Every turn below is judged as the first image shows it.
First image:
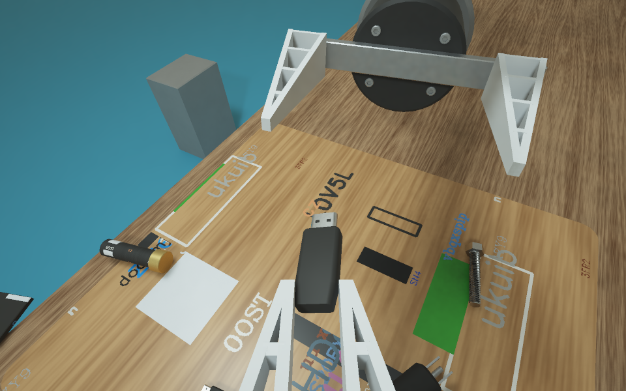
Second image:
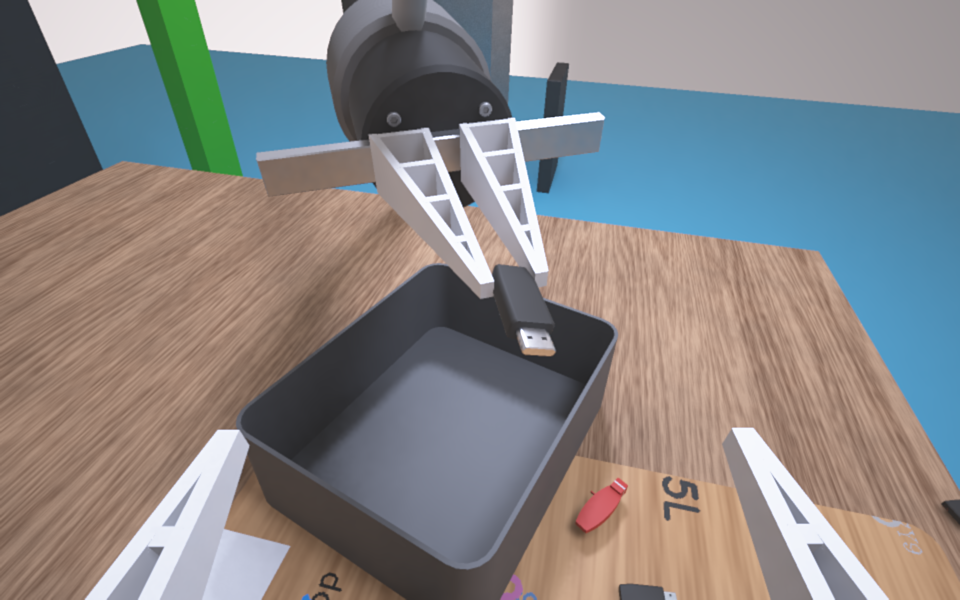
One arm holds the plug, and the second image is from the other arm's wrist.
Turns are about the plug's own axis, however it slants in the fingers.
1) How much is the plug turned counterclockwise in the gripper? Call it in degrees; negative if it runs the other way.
16
